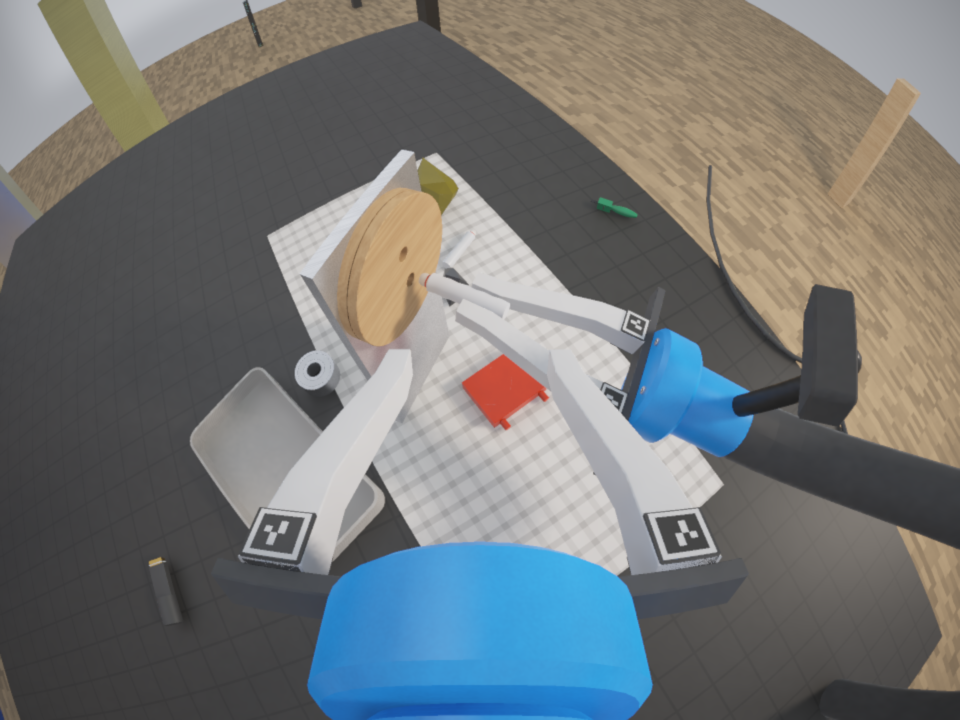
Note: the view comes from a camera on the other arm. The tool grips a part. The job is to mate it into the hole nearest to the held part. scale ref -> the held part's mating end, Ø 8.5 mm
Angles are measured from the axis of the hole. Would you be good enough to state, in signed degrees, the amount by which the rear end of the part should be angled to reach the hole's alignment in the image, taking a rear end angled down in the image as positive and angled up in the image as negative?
-2°

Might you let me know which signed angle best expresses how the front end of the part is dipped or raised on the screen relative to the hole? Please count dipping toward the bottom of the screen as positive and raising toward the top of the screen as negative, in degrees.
-2°

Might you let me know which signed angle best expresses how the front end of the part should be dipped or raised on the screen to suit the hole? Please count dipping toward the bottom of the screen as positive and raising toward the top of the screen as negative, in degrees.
+2°

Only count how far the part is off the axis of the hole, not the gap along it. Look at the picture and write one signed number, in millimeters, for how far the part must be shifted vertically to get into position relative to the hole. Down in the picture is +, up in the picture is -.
+3.1 mm

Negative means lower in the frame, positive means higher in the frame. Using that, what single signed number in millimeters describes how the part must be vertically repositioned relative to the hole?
-3.1 mm

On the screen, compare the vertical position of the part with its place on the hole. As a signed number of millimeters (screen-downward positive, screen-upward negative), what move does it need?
+3.1 mm
